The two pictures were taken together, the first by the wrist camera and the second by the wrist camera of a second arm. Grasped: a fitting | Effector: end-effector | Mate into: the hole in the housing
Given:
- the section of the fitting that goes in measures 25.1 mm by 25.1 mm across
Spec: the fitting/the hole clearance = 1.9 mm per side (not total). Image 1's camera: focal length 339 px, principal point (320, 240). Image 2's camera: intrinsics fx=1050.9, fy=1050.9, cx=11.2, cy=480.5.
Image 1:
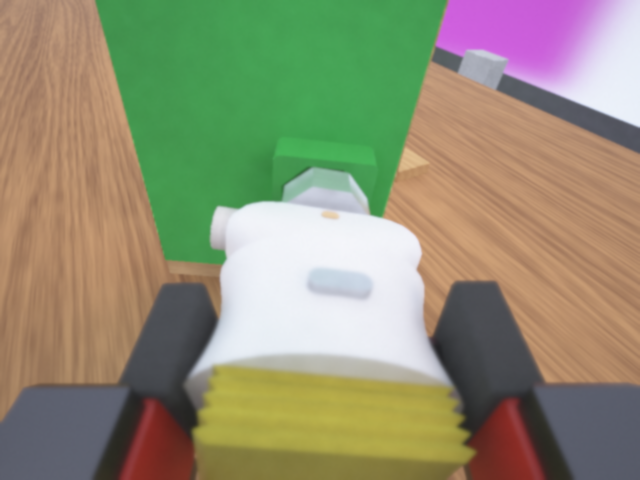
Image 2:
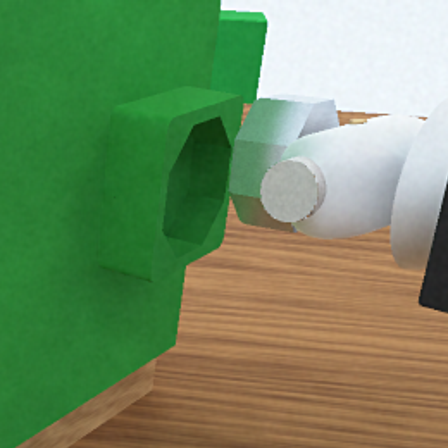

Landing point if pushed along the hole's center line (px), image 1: (323, 182)
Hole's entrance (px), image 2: (198, 188)
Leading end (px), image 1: (323, 204)
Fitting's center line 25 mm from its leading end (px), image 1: (323, 256)
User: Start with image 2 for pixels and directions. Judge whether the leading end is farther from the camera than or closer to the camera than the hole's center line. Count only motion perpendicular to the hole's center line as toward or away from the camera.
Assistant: Closer
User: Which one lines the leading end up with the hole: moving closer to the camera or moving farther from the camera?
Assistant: Farther
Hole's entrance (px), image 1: (320, 203)
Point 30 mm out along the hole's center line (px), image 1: (320, 263)
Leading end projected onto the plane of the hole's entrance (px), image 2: (203, 147)
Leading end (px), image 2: (256, 158)
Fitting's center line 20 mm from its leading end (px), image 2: (349, 171)
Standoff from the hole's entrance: 12.6 mm
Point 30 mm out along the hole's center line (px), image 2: (328, 218)
